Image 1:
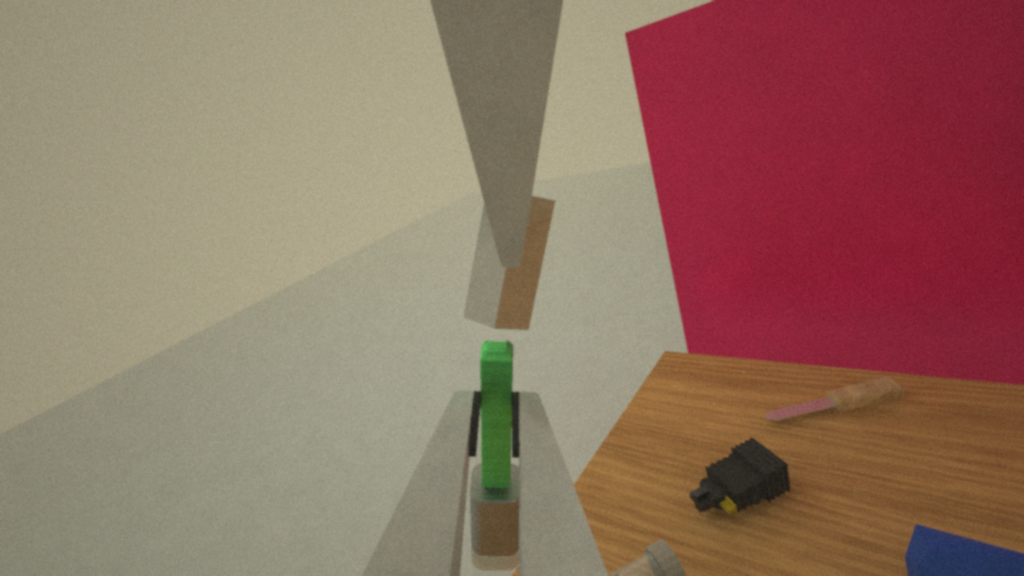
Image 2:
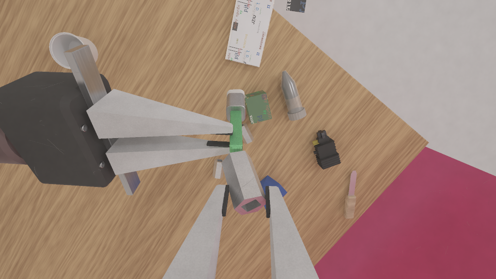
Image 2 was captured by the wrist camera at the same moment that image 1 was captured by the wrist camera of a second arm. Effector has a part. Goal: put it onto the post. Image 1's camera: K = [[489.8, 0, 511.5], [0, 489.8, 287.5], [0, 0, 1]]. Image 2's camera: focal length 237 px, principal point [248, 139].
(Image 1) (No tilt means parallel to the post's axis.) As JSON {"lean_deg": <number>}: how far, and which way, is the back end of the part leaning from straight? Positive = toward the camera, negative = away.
{"lean_deg": -14}
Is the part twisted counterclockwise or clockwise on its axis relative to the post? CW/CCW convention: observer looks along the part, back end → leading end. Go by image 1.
Counterclockwise
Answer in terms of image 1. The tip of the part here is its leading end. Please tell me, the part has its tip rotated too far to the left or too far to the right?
Too far to the left.
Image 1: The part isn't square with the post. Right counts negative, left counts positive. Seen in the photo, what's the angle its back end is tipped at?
-10°
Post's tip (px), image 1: [497, 346]
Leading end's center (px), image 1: [497, 319]
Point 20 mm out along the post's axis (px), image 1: [497, 283]
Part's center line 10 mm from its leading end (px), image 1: [504, 285]
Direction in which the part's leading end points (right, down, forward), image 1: [-0.19, 0.96, 0.19]
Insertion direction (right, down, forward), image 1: [-0.02, 0.90, 0.43]
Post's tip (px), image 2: [236, 151]
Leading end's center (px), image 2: [236, 160]
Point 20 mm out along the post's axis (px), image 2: [236, 171]
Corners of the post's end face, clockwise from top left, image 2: [230, 147], [241, 147], [241, 155], [231, 156]
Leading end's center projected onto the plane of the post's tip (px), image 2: [236, 151]
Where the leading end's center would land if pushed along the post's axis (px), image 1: [497, 346]
